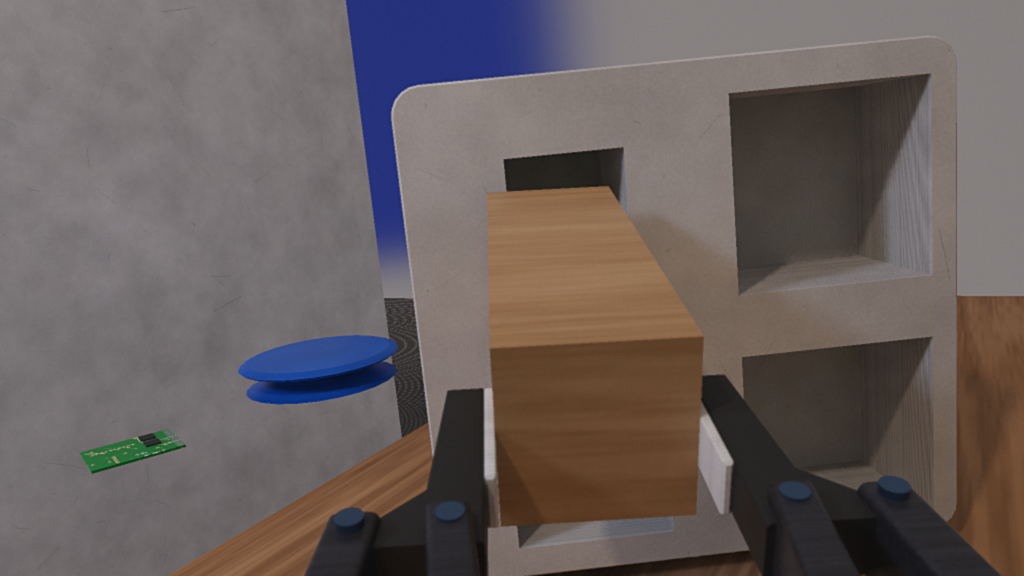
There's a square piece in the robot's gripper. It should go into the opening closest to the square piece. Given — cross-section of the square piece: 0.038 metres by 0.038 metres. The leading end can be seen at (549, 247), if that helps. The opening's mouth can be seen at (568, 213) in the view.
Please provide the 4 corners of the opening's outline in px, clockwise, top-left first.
(503, 159), (623, 147), (632, 266), (515, 278)
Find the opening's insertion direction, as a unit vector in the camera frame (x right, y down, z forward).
[-0.05, -0.17, 0.98]
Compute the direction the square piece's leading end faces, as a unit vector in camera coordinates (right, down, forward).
[-0.03, -0.35, 0.94]
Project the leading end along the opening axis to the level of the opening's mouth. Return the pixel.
(548, 245)
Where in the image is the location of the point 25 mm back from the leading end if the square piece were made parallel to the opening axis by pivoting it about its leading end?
(557, 257)
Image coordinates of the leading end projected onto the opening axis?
(570, 214)
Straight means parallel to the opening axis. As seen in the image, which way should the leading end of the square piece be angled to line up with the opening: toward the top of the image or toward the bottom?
bottom
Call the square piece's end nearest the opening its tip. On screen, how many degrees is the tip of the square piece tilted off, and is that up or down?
11°, up
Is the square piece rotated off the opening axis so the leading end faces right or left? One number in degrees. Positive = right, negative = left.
1
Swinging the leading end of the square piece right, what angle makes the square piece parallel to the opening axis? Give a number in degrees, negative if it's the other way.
-1
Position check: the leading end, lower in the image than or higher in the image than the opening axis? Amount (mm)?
11 mm lower
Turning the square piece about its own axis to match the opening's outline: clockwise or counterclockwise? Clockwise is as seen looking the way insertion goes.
Counterclockwise
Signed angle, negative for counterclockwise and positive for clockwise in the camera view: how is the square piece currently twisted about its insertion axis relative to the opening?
3°
